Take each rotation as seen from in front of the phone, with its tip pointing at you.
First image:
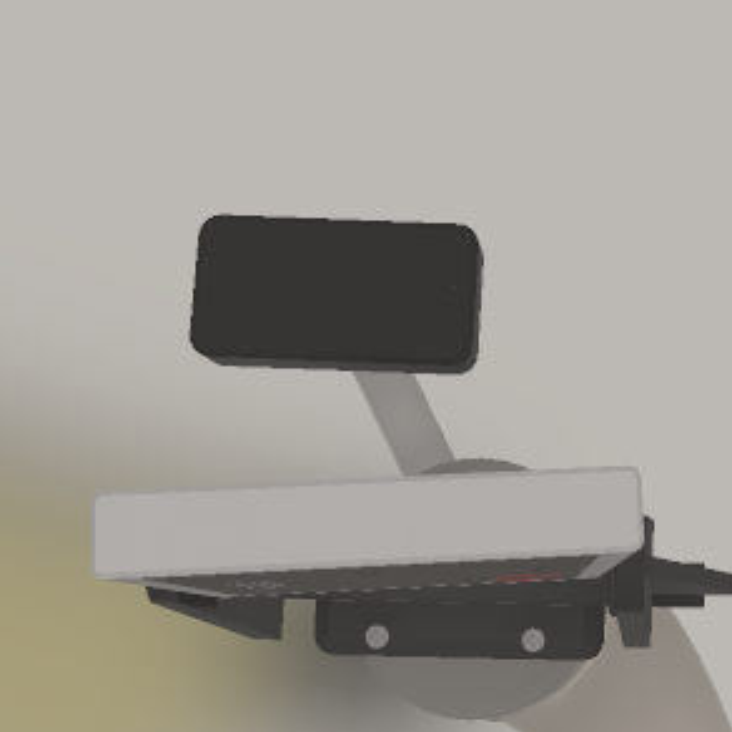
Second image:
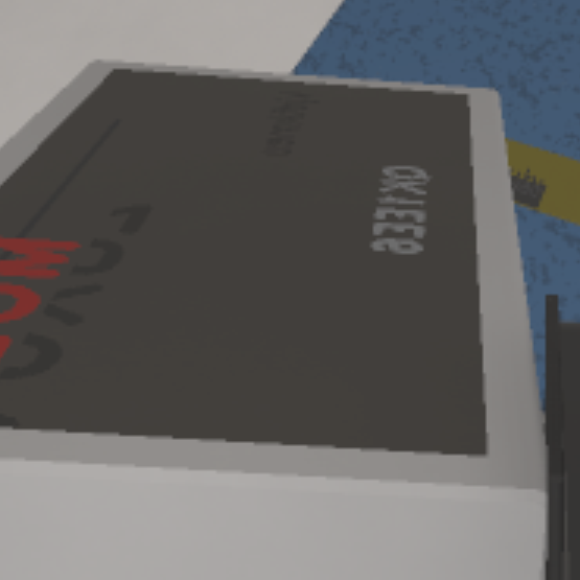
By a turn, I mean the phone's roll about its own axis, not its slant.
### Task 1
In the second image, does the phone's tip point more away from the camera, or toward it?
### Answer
Away

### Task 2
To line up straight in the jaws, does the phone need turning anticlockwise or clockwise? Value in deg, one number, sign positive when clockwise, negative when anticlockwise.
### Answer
4

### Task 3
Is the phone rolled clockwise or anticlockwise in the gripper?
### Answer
Anticlockwise
